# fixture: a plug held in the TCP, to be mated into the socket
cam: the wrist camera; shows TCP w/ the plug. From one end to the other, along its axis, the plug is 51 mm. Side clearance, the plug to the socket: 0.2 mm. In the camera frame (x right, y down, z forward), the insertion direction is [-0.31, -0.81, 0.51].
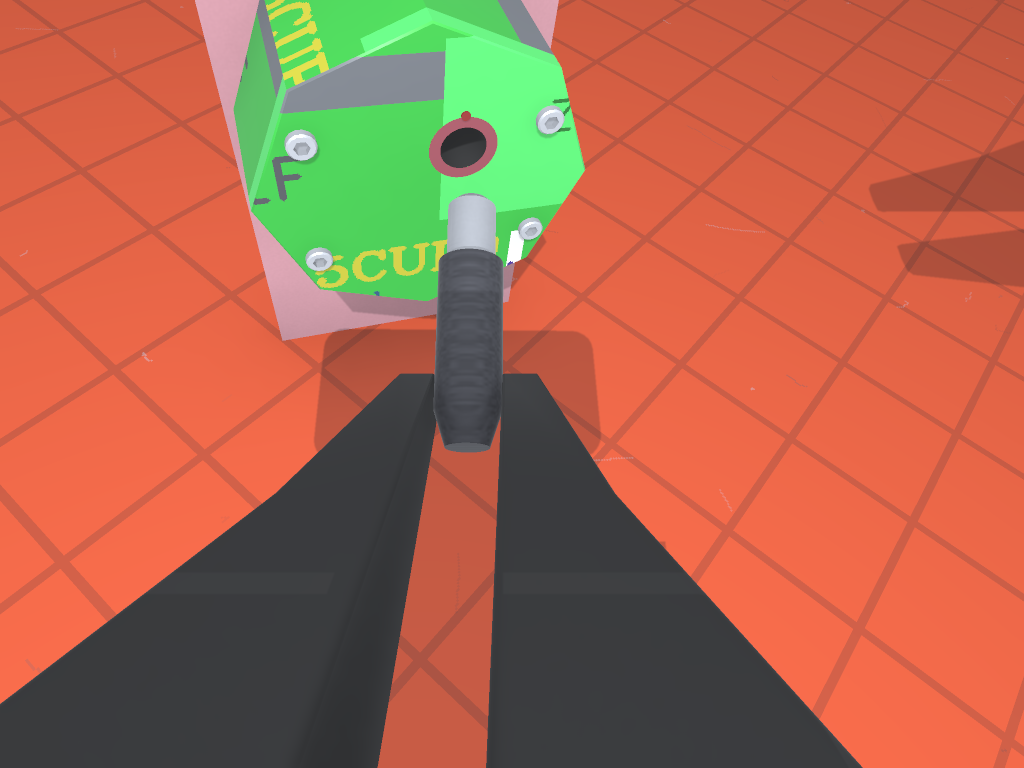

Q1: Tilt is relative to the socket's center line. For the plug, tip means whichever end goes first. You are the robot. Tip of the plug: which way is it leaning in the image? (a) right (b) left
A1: a

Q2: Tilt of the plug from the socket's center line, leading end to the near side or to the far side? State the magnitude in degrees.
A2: 10 deg to the near side

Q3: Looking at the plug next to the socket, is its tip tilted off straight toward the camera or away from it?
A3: Its tip is tilted off toward the camera.

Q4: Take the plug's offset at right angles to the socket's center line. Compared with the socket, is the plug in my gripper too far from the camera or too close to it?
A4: It's too far from the camera.

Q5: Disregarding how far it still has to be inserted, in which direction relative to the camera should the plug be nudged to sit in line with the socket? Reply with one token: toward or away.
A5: toward
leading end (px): [472, 202]
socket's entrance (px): [463, 148]
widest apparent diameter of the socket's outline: 48 px
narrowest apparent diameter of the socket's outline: 38 px
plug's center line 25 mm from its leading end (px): [470, 315]
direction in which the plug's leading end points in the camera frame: [0.00, -0.95, 0.30]
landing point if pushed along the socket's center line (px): [455, 161]
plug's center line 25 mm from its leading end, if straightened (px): [510, 293]
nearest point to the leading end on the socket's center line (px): [481, 188]
